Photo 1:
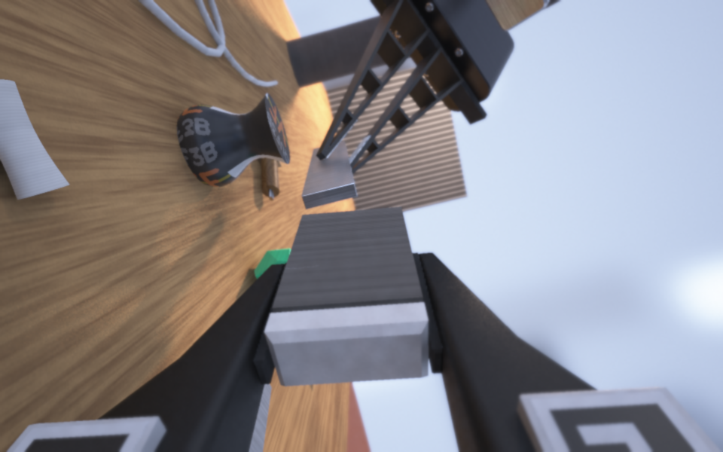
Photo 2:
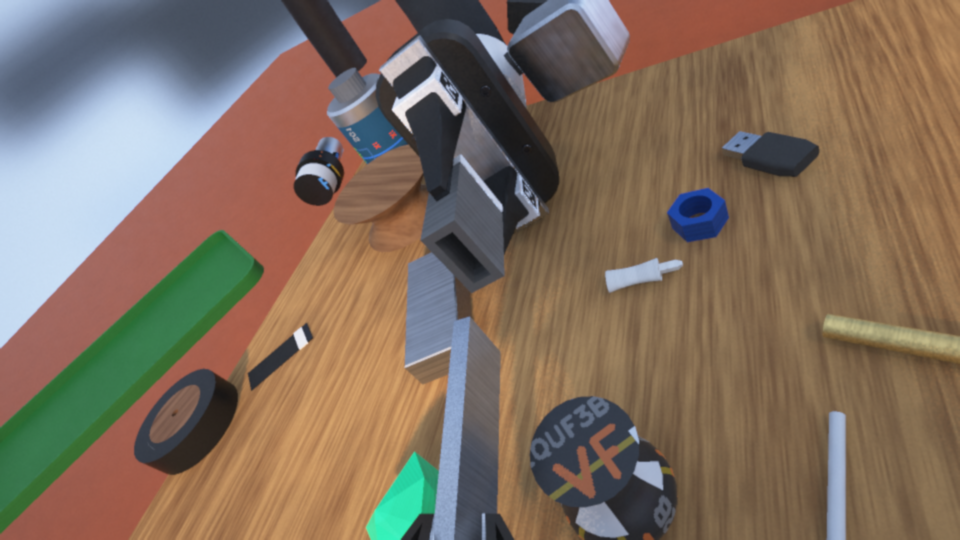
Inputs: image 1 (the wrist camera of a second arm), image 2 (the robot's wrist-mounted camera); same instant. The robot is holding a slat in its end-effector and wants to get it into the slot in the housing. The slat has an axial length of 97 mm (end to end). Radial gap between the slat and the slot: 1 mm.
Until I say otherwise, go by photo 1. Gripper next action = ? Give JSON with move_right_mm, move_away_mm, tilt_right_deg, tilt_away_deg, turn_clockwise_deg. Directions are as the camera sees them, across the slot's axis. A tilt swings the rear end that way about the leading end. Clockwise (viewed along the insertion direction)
{"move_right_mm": 9.4, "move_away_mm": -2.3, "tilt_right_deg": 4, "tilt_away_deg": -7, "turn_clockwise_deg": -8}
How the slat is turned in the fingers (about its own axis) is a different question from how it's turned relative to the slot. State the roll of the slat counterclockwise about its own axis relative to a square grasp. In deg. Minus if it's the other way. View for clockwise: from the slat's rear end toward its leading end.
28
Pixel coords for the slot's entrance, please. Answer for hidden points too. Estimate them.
(354, 231)
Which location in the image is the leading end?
(329, 196)
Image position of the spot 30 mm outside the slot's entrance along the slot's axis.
(355, 192)
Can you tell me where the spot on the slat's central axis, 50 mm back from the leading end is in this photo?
(330, 165)
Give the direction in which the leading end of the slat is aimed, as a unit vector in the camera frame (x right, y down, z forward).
[0.08, 0.38, -0.92]
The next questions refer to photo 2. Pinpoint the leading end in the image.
(478, 336)
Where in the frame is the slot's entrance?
(463, 258)
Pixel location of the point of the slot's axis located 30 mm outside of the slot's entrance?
(459, 321)
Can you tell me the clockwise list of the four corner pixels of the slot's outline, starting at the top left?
(434, 242), (452, 231), (491, 274), (473, 283)
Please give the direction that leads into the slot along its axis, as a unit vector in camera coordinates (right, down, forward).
[0.02, -0.64, 0.77]
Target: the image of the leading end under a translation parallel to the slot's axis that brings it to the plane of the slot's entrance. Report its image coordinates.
(479, 276)
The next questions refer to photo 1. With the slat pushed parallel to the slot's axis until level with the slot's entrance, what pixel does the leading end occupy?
(322, 234)
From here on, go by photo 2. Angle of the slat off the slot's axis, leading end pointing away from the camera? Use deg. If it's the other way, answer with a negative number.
-7
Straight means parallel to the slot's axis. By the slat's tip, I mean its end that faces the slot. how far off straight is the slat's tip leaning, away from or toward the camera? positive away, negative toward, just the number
-7°
